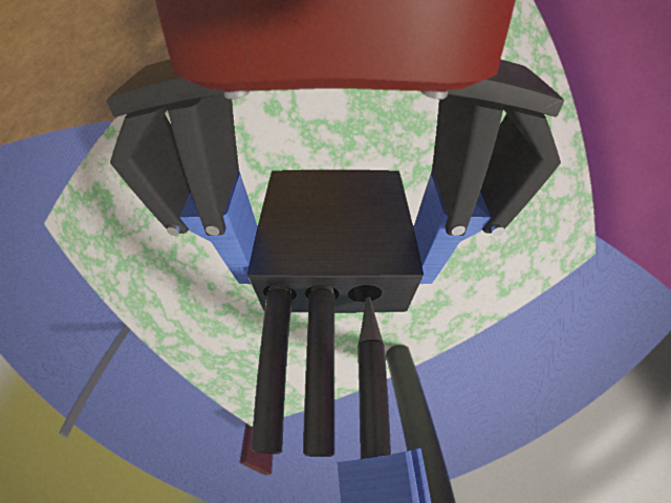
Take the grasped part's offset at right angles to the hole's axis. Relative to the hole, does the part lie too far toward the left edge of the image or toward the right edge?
It lies too far toward the right edge.
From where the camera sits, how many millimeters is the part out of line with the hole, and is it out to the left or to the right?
1 mm, to the right
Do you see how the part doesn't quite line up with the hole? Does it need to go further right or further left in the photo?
It needs to go further left.
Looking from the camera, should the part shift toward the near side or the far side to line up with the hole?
Near side
